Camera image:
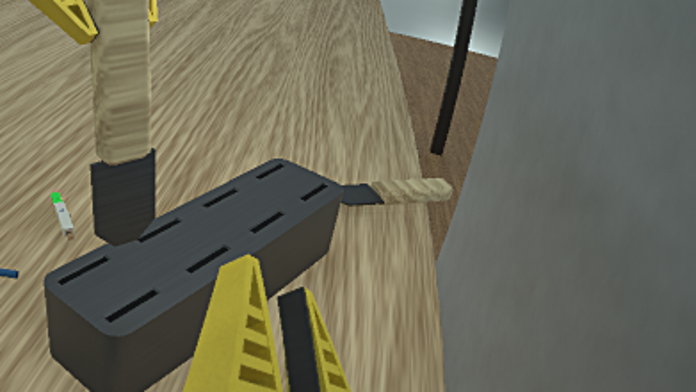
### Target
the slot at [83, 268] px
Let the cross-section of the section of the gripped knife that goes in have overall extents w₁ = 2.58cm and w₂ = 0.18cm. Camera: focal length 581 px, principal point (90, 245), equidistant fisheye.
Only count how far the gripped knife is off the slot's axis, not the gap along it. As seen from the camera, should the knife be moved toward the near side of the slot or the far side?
far

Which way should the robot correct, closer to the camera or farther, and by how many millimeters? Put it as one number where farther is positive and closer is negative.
+17.8 mm

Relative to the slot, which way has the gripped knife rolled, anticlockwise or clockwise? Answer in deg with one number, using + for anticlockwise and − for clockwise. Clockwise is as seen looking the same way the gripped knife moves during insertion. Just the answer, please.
-15

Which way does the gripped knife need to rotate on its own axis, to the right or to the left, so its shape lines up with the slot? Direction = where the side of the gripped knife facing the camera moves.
Right

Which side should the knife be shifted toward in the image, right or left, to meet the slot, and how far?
Left, 17.6 mm

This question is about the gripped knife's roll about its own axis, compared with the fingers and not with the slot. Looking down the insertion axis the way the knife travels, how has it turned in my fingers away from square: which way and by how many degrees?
Clockwise, 11 degrees

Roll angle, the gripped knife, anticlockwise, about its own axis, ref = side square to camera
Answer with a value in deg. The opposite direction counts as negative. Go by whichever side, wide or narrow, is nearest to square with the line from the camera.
+27

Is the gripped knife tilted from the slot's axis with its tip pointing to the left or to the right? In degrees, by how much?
2° right

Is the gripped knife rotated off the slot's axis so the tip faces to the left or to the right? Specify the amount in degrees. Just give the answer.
2° right
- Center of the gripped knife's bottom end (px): (125, 242)
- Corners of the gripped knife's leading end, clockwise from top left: (113, 245), (136, 238), (137, 239), (114, 246)
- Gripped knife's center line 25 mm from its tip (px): (124, 187)
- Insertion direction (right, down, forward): [0.02, 0.81, 0.58]
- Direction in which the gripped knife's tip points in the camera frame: [0.05, 0.82, 0.57]
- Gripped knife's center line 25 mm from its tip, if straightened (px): (126, 187)
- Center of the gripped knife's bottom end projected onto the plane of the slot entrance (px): (124, 294)
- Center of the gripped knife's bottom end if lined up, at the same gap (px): (82, 218)
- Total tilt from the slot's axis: 2°
